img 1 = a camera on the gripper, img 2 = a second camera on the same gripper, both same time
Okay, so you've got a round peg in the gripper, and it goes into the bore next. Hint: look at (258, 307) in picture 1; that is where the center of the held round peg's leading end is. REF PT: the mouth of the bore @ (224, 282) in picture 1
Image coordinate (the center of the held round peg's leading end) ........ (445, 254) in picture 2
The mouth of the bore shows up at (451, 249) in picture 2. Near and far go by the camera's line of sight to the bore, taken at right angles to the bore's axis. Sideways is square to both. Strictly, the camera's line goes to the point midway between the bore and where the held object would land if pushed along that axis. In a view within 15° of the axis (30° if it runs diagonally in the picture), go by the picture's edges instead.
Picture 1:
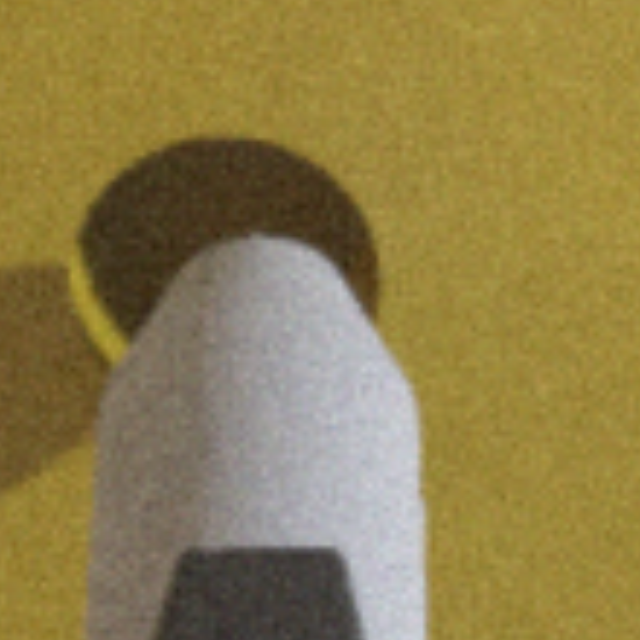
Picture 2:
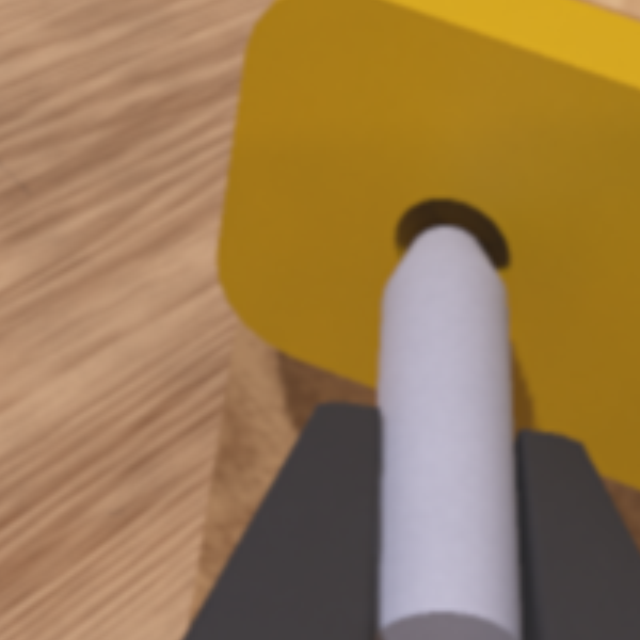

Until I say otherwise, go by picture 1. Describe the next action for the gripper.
Swing the round peg's back end 18 degrees closer to the camera, pivoting on its tip. Shift the round peg 1.2 mm left. Then push it straight in.

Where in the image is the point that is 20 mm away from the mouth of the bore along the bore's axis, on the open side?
(209, 537)

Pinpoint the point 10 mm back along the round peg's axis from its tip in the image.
(256, 512)

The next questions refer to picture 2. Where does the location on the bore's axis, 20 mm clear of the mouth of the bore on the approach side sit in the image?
(373, 396)

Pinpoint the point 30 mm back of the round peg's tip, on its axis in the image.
(443, 533)

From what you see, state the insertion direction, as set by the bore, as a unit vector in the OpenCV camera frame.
[0.30, -0.55, 0.78]

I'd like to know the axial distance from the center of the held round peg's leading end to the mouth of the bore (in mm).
2.4 mm

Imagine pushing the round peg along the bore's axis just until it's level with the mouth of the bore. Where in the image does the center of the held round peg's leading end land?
(454, 239)

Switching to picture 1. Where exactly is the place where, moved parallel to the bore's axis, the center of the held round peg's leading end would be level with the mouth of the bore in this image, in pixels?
(259, 280)

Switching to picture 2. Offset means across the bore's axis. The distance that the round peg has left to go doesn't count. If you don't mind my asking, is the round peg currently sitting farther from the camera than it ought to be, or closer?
closer

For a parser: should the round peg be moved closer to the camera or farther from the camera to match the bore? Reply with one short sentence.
It should be moved farther from the camera.
